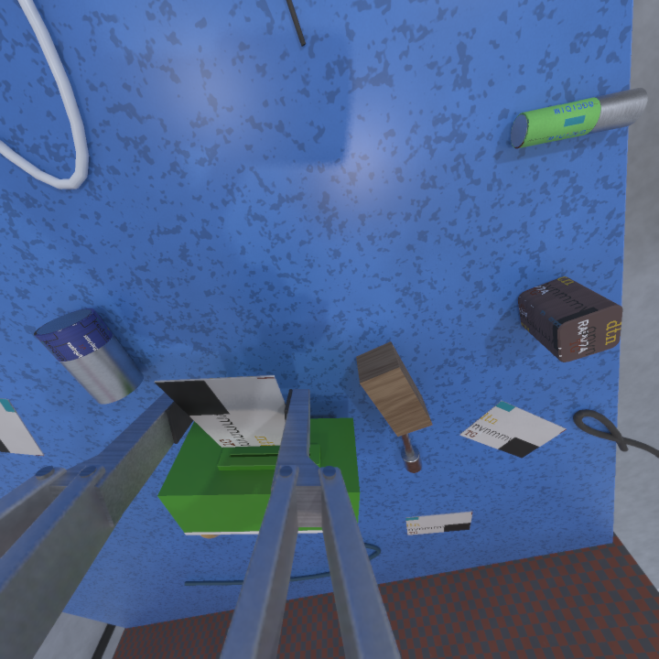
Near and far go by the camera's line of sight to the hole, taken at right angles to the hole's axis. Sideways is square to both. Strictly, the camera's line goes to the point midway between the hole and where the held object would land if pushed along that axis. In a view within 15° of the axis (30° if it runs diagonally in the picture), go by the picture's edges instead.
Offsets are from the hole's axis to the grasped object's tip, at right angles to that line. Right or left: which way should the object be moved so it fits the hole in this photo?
right
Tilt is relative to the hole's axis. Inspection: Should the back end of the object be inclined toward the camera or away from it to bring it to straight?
The back end should be inclined 13.4° away from the camera.
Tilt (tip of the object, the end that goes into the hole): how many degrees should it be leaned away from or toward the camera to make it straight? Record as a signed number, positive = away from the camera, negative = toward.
-13.4°
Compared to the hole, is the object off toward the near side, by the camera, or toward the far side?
Toward the far side, 5.0 mm.
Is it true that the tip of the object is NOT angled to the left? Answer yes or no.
yes
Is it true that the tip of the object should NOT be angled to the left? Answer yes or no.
no
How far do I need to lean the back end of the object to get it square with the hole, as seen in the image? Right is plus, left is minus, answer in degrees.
7.8°
